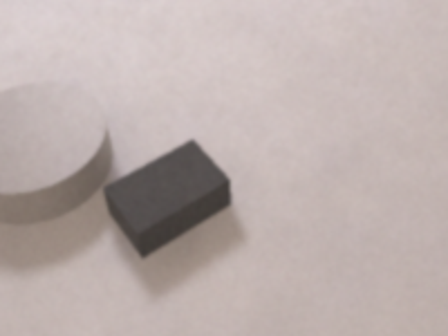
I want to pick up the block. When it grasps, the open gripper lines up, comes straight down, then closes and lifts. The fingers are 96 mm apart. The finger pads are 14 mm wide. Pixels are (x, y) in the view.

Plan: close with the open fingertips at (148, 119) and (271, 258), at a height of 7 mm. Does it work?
Yes.
